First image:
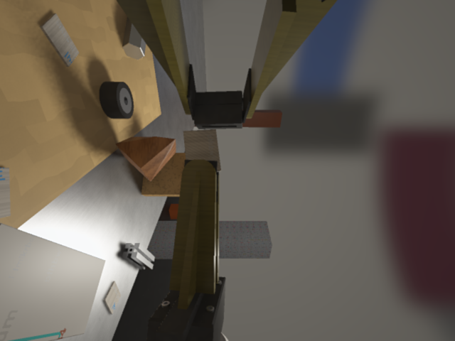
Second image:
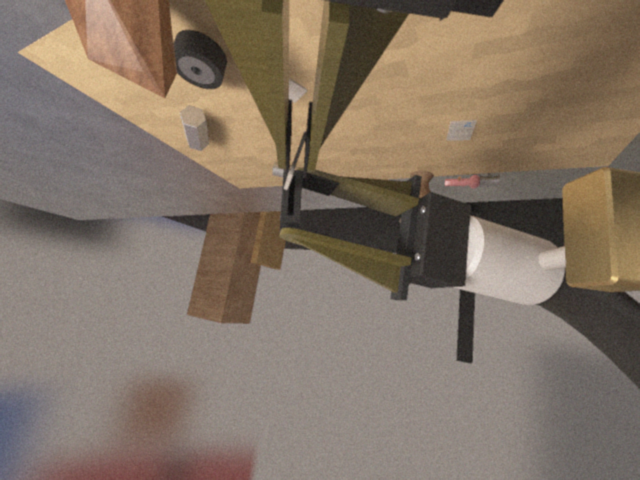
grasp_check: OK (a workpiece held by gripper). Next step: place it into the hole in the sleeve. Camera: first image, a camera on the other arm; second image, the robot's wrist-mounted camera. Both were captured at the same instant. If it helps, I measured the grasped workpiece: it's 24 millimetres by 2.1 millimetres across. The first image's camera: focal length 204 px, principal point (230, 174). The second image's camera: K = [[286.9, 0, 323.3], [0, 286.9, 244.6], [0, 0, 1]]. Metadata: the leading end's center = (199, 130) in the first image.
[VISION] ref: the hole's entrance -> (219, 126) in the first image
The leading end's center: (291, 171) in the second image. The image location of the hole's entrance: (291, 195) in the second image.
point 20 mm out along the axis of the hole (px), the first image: (218, 153)
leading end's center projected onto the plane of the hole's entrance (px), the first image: (199, 127)

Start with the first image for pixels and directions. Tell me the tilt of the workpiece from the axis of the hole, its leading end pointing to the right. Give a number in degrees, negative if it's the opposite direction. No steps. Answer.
-7.4

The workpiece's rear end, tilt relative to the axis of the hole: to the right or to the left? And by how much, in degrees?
right, 7.4 deg
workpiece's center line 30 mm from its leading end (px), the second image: (297, 154)
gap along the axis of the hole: 2.5 mm

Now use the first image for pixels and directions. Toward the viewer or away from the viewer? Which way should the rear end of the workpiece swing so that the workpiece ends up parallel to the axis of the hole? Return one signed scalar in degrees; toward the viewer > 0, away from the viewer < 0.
-6.1

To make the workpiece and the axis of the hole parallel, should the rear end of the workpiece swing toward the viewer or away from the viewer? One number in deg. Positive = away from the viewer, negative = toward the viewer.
6.1
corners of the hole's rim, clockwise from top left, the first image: (201, 126), (236, 125), (236, 127), (202, 127)
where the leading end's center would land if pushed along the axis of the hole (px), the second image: (291, 172)
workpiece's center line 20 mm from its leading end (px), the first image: (202, 156)

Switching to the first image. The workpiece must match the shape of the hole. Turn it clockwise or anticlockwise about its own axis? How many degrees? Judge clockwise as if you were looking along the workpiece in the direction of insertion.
anticlockwise, 15.4 deg
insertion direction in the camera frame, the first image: [0.01, -1.00, 0.08]

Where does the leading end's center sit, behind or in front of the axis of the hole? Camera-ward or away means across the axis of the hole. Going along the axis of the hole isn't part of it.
behind

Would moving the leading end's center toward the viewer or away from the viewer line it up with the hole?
toward
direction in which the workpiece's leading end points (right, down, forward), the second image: [-0.21, 0.04, 0.98]

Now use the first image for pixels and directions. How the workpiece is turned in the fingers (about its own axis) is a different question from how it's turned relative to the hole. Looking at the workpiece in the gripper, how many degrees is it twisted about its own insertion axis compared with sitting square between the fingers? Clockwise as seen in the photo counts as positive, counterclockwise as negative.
16.0°
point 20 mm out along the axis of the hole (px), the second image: (292, 181)
